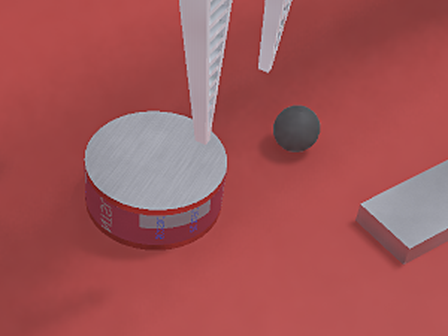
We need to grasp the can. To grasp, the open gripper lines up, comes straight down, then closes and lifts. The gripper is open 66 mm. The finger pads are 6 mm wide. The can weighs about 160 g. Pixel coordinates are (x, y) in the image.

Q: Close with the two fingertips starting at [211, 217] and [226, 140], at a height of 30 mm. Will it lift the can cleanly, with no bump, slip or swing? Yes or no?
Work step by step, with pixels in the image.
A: Way in: clear.
The fingers overlap it by 5 mm from their tips.
They only catch its edge, so the first finger pushes it aside.
Answer: No
